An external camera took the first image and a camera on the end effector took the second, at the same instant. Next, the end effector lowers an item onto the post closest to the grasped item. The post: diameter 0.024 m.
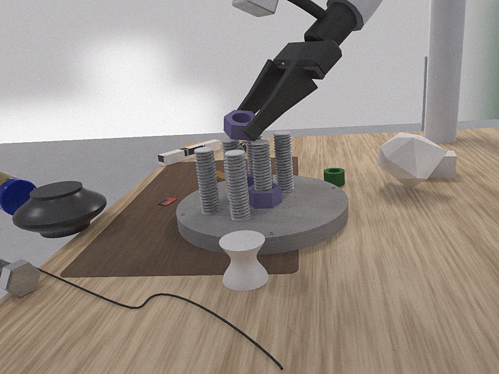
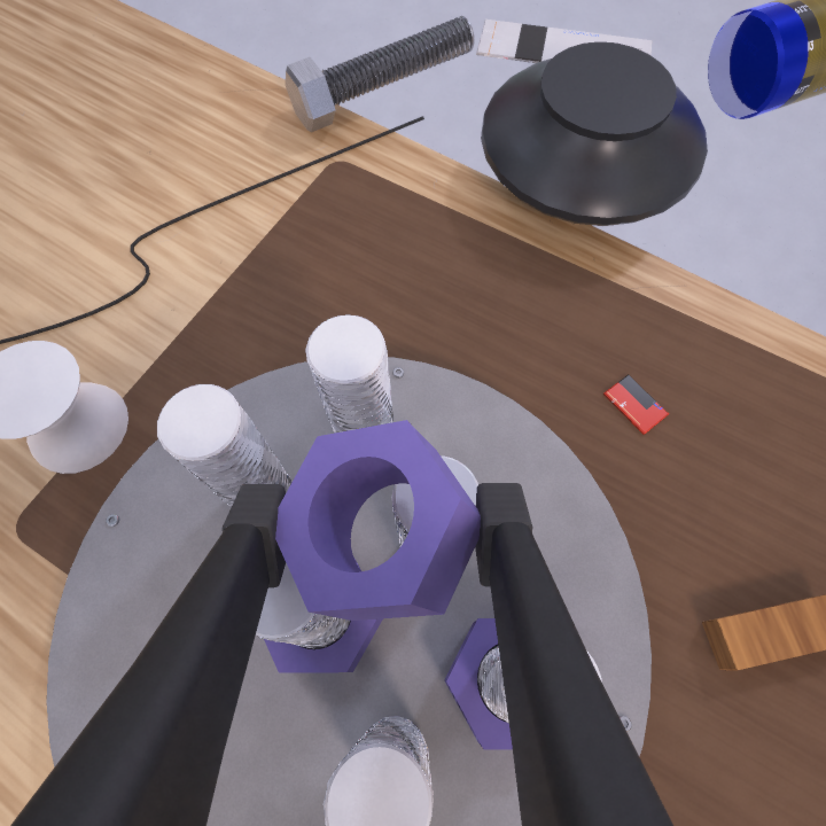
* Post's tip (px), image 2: (437, 496)
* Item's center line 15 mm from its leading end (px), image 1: (241, 121)

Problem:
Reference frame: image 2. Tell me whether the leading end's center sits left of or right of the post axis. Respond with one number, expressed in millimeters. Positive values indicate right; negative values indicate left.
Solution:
-10.0
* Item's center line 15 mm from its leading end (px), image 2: (370, 518)
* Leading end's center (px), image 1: (241, 132)
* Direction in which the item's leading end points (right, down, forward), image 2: [0.36, 0.39, 0.85]

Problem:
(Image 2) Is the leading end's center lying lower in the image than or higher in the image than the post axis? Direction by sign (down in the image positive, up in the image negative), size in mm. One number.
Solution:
11.5

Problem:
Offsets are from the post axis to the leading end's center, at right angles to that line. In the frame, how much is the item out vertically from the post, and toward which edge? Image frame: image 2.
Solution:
11.5 mm, toward the bottom edge
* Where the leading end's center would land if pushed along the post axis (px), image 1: (241, 139)
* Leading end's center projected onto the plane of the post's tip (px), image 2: (398, 540)
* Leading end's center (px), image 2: (396, 533)
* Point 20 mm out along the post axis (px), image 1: (228, 123)
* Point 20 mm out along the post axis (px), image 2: (439, 472)
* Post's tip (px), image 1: (230, 139)

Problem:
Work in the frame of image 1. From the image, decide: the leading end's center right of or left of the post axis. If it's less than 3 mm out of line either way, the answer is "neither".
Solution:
Right

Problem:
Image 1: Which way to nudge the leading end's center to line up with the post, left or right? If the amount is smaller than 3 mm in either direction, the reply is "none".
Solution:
Left
